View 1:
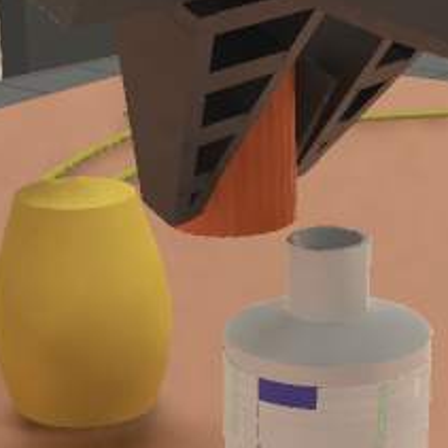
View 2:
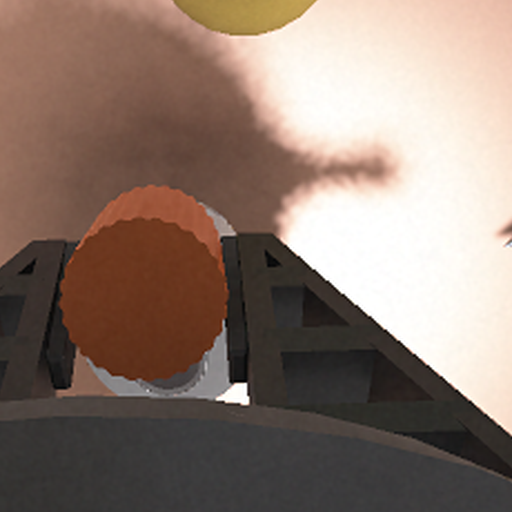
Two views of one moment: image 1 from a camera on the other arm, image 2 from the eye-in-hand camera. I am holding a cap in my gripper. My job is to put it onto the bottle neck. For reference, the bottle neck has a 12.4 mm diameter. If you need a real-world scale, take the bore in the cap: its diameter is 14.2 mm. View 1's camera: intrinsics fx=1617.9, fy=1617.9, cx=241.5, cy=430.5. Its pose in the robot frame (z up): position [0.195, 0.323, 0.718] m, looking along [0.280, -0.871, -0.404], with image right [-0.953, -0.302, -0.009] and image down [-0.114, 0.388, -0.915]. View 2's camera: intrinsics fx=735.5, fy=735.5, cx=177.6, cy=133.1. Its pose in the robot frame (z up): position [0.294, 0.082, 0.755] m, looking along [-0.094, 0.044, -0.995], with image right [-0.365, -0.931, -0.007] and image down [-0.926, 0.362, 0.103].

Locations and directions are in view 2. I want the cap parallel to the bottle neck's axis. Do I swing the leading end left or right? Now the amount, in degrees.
Left, 1 deg
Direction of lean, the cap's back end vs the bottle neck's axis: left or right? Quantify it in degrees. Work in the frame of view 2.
Left, 1 deg
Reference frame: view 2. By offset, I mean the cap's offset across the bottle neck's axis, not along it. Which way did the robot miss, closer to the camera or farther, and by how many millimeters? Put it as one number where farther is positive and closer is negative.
-16 mm
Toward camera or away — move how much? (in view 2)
16 mm away from the camera.
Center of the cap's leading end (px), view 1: (232, 218)
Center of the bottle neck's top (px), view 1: (328, 237)
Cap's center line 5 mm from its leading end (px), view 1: (231, 186)
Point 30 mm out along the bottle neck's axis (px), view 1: (331, 31)
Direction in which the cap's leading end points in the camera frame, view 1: [0.04, 0.91, 0.40]
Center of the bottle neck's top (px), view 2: (167, 357)
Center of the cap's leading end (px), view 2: (154, 250)
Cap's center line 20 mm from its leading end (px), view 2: (145, 290)
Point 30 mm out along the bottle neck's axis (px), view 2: (161, 467)
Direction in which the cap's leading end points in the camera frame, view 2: [0.02, -0.08, 1.00]
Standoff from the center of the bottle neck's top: 0 mm
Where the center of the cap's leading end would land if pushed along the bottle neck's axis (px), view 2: (154, 249)
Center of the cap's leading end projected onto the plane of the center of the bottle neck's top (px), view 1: (232, 221)
